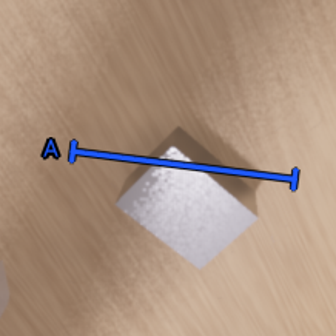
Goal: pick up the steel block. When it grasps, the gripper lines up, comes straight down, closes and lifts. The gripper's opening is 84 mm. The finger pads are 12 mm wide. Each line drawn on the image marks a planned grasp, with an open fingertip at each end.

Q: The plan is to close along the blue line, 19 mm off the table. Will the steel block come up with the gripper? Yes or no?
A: No
